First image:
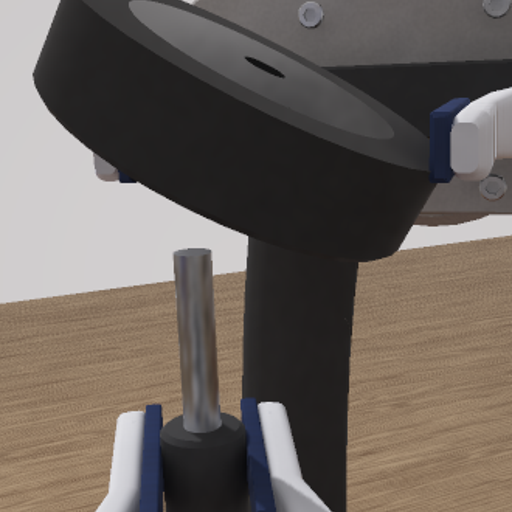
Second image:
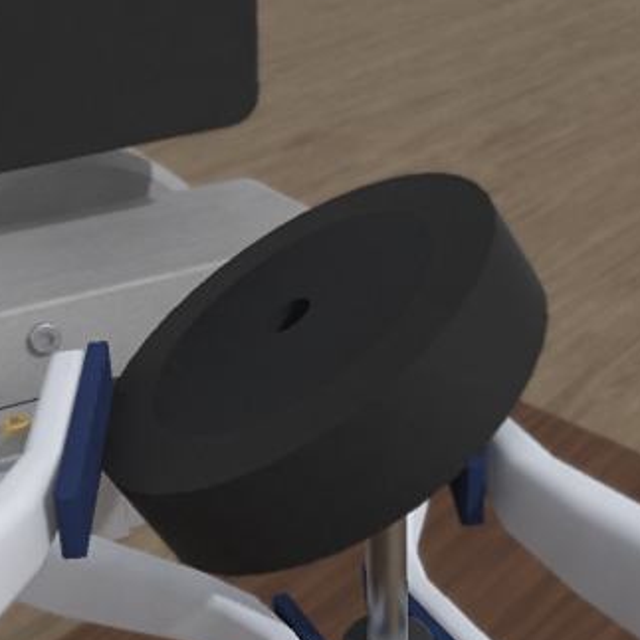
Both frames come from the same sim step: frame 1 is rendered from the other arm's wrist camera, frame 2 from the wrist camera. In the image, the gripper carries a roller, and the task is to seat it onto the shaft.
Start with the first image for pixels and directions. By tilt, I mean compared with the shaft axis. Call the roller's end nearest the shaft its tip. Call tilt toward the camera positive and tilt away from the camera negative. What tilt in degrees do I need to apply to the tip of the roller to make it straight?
+12°
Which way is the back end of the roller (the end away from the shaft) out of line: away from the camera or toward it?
Toward it
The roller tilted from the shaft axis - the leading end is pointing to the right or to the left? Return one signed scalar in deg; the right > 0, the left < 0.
-27
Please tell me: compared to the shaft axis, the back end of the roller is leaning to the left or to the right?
right
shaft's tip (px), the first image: (192,252)
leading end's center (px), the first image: (221,157)
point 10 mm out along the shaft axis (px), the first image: (186,160)
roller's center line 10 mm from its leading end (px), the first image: (262,72)
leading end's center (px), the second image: (348,398)
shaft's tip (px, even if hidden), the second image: (385,477)
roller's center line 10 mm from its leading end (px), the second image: (291,319)
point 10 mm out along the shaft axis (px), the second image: (383,390)
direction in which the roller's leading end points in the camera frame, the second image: [0.52, 0.78, 0.35]
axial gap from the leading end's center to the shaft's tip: 10.2 mm
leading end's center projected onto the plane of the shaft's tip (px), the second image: (351,488)
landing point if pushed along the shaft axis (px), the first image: (226,250)
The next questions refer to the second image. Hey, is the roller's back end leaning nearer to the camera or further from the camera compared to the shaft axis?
nearer
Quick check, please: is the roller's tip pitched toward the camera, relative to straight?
No
